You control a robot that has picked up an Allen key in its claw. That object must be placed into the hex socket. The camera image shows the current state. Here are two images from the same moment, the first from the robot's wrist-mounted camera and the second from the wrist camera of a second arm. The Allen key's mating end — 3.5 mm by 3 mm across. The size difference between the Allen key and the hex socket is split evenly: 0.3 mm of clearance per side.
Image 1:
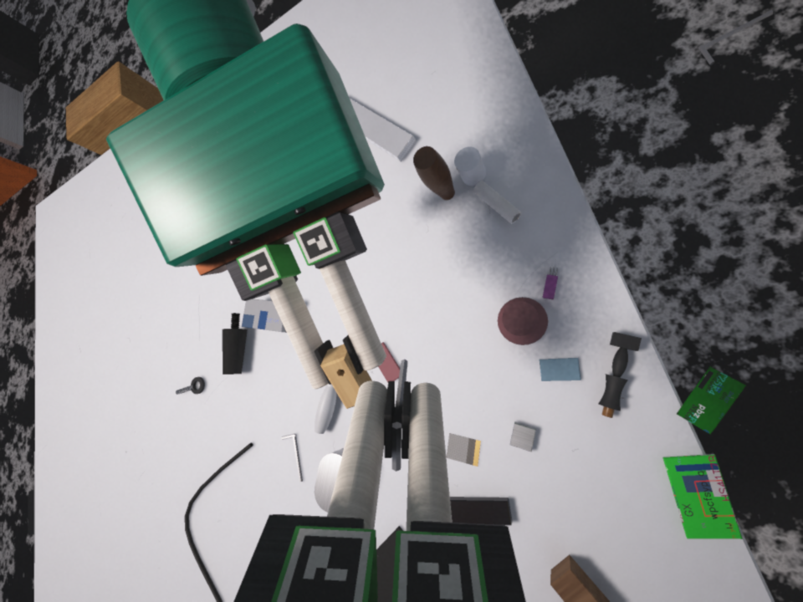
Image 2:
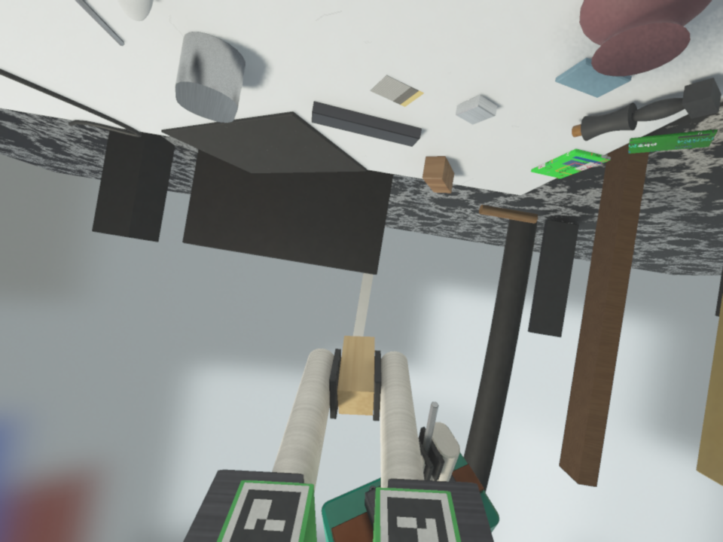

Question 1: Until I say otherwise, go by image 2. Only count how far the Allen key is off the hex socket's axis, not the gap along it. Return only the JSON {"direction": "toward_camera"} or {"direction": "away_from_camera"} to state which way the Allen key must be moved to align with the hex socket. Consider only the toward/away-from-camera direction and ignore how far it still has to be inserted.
{"direction": "toward_camera"}

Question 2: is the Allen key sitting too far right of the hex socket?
yes

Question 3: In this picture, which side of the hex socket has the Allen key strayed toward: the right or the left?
It has strayed toward the right.

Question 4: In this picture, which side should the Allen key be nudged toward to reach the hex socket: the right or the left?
It should be nudged toward the left.

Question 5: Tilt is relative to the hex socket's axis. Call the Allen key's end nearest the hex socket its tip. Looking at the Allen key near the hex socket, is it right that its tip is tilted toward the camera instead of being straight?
No
